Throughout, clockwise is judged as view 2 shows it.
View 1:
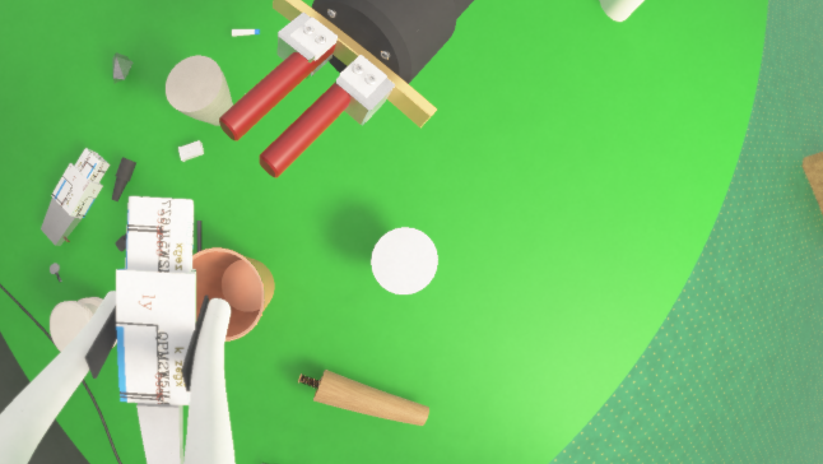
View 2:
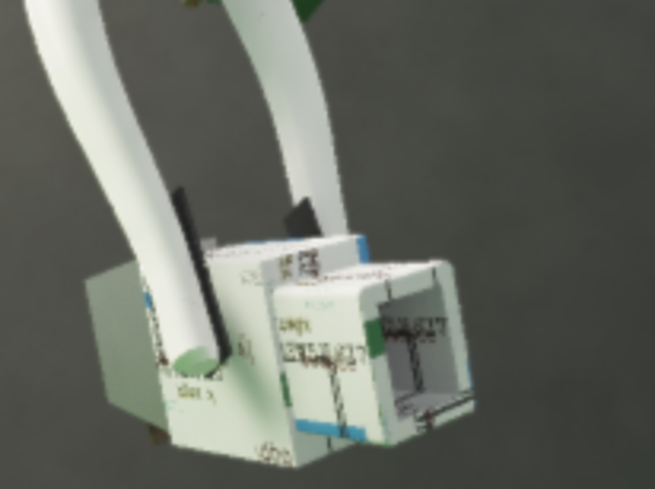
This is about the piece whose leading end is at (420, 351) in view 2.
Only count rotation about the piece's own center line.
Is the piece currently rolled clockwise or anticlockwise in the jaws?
Anticlockwise
